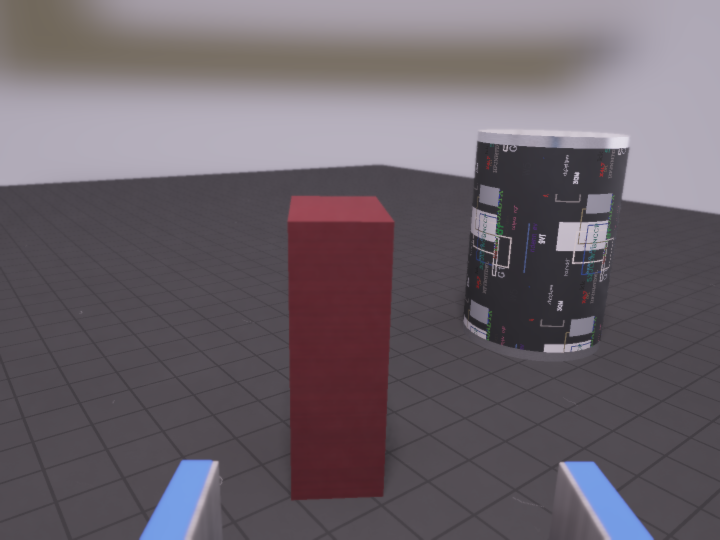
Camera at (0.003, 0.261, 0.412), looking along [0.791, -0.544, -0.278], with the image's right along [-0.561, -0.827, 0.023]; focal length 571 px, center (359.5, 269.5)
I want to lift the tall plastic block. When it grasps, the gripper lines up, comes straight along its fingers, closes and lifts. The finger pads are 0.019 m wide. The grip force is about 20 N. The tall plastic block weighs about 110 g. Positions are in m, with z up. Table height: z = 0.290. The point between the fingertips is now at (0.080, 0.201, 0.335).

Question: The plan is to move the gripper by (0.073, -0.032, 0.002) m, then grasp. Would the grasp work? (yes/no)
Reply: yes
